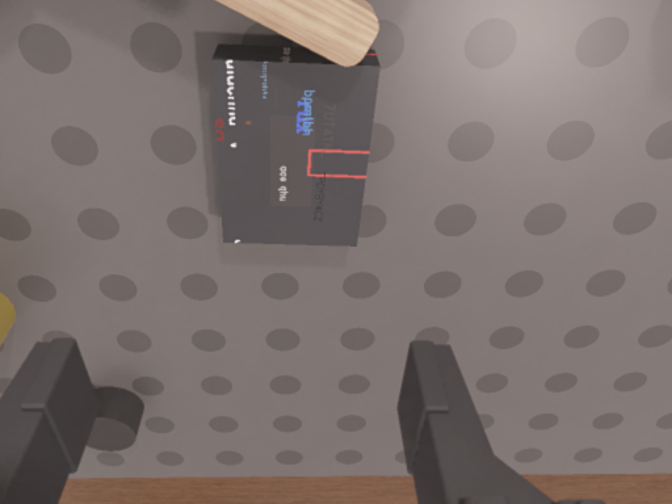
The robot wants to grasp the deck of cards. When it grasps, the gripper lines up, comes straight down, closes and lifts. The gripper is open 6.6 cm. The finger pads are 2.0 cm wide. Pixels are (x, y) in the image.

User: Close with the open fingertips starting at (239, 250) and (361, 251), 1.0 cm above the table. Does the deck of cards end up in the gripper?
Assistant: No
